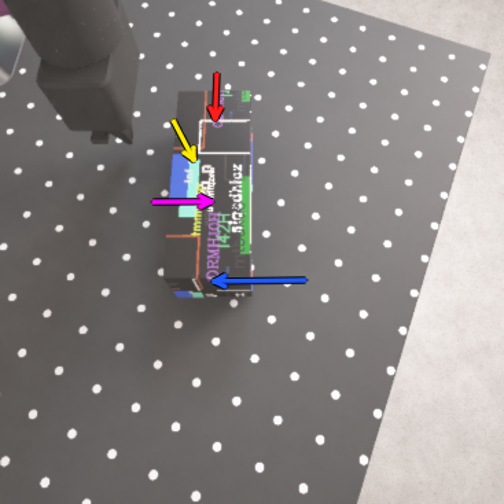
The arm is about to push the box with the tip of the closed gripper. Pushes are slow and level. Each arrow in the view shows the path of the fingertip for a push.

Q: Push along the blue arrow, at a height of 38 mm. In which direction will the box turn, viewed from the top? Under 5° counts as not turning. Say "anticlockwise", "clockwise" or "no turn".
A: clockwise
